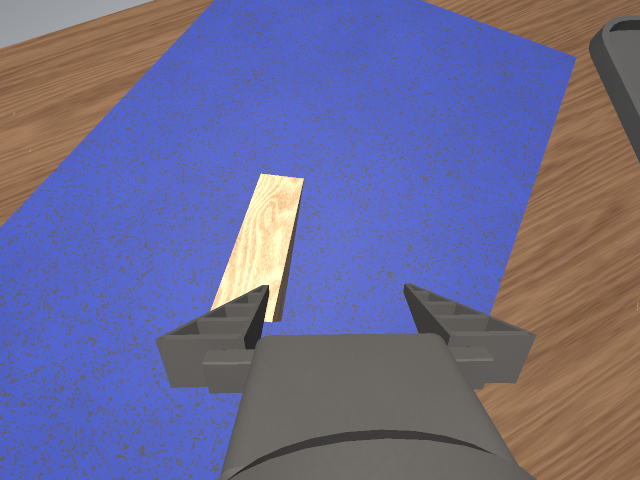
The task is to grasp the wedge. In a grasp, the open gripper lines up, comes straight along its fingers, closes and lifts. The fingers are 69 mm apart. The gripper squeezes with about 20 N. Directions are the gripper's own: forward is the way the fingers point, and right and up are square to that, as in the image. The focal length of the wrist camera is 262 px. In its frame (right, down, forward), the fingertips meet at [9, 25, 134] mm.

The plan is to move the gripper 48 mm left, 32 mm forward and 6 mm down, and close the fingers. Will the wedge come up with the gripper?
Yes.

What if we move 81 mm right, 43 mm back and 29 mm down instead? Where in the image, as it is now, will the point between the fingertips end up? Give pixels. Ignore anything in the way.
[540, 405]

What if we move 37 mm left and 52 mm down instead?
[271, 363]
